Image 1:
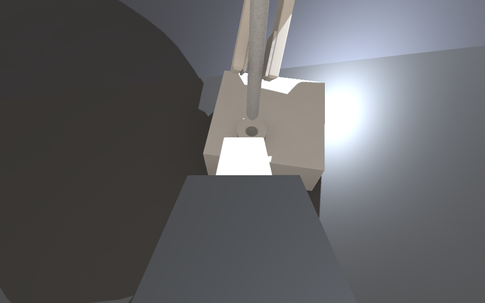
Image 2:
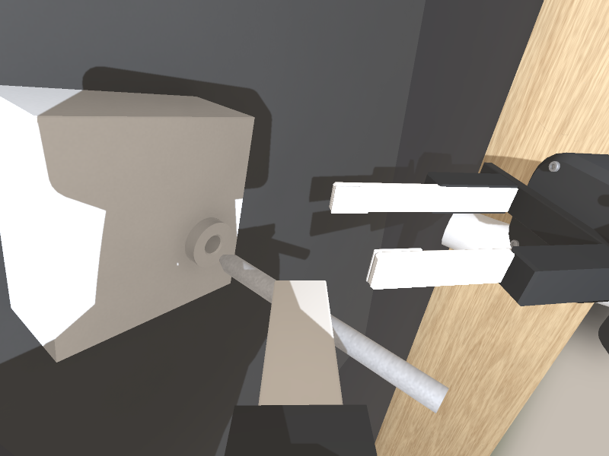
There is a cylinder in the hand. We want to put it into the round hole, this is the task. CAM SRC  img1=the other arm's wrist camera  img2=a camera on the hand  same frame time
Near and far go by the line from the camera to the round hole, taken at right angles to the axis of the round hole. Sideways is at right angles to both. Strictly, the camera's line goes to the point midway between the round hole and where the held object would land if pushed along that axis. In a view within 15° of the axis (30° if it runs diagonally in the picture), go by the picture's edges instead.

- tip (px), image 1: [252, 118]
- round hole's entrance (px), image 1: [251, 130]
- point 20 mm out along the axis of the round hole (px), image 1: [253, 107]
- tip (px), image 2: [222, 258]
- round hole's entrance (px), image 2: [213, 245]
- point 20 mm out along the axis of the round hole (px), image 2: [258, 273]
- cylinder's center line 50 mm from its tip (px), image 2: [360, 347]
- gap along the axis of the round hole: 0.0073 m
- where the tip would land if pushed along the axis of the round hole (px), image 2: [207, 248]
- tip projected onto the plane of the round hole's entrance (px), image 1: [251, 126]

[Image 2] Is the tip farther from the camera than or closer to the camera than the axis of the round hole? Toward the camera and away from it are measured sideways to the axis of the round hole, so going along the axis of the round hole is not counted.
closer

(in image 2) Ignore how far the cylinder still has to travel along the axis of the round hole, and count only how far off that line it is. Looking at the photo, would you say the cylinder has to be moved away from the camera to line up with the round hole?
Yes

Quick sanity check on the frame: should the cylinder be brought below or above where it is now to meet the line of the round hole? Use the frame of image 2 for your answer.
Above

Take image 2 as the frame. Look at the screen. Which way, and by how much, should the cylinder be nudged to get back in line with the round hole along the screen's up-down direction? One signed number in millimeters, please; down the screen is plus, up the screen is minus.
-2.1 mm
